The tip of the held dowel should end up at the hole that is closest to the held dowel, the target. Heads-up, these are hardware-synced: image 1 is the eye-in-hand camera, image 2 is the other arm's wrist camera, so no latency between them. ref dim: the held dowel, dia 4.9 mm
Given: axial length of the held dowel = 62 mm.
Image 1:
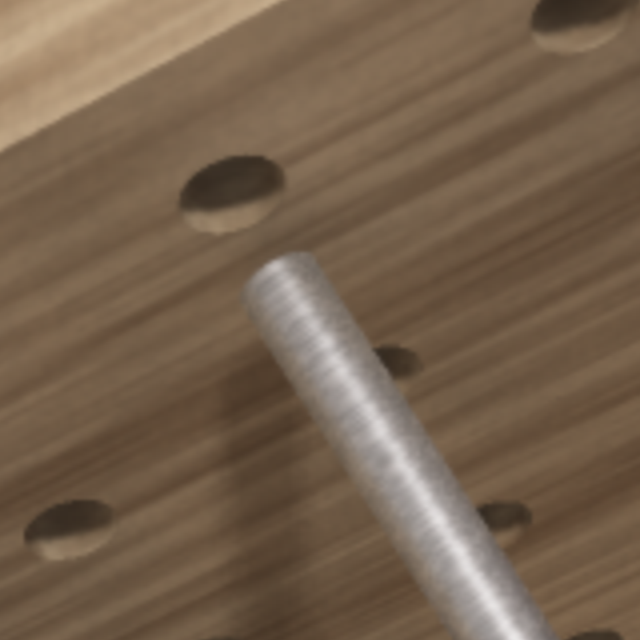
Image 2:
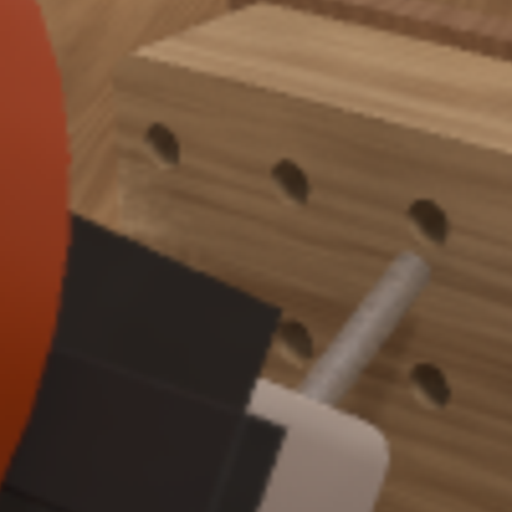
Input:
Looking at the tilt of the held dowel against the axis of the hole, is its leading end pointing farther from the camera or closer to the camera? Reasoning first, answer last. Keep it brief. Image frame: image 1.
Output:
If it were straight, the held dowel would be seen about 52° from end-on
It's seen about 67° from end-on
Its rear end leans 67 - 52 = 15° farther from the camera, so its leading end points closer to the camera
Answer: Closer
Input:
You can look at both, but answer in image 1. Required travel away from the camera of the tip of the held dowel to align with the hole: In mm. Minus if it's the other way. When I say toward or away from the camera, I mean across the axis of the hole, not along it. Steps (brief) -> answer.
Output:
Image 1: leading end at (276, 279), hole at (232, 194)
Image 2: leading end at (413, 269), hole at (428, 223)
Let g be the gap along the axis, d the offset away from image 1's camera, and s the offset to the right in image 1
s ≈ 0.8 mm
In image 1 it looks 5.3 mm out along the axis: 0.77 g + 0.63 d = 5.3
In image 2 it looks 4.1 mm across the axis (down is positive): 0.69 d + 0.72 s = 4.1
Solving: g = 2.7 mm, d = 5.1 mm
Answer: -5.1
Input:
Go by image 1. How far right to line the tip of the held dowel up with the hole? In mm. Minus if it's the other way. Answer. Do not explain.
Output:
-0.8
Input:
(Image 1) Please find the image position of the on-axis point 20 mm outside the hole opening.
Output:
(331, 478)
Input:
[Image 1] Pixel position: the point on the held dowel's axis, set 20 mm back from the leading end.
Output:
(458, 564)
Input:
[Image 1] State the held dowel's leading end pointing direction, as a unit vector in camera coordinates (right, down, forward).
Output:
[-0.50, -0.83, 0.25]
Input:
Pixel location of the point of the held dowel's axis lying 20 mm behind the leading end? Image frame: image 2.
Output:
(334, 373)
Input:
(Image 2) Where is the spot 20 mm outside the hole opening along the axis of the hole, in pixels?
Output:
(321, 277)
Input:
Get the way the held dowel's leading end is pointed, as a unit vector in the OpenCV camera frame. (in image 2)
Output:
[0.35, -0.65, 0.68]
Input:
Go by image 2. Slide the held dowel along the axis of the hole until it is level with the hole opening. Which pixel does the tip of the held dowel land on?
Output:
(426, 262)
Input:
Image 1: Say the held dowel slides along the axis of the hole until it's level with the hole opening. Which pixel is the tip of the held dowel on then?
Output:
(264, 244)
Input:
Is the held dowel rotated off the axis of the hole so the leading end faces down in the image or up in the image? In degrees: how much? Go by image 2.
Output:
Up, 19°
